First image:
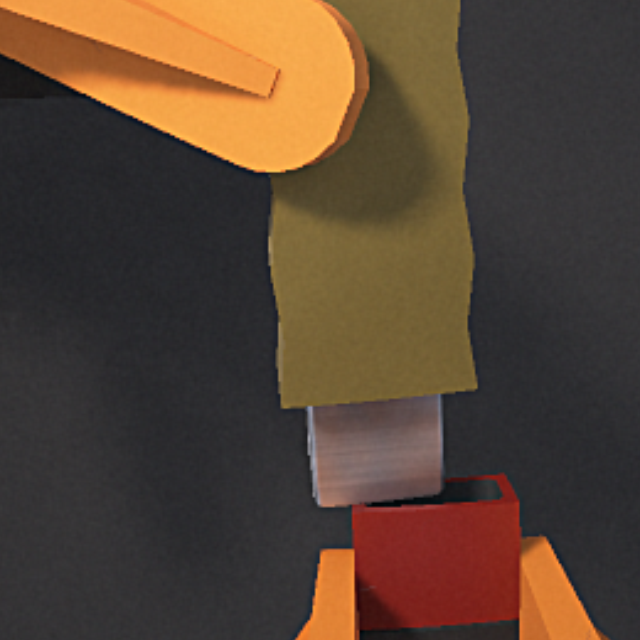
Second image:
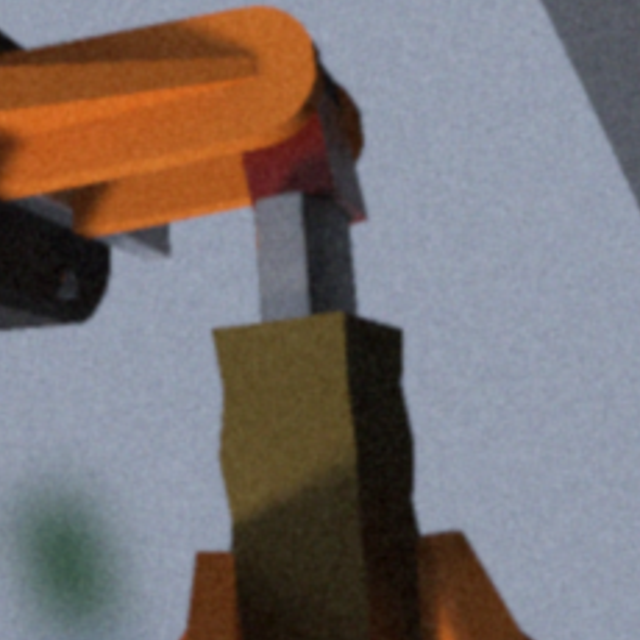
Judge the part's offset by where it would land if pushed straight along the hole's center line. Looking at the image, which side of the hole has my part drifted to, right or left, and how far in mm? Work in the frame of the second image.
Left, 1.2 mm

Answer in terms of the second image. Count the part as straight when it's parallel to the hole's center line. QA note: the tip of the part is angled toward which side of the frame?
Right

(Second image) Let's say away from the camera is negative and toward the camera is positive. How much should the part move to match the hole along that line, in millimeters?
-7.0 mm

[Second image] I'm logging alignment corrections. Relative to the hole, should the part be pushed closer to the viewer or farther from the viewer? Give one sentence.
It should be pushed farther from the viewer.
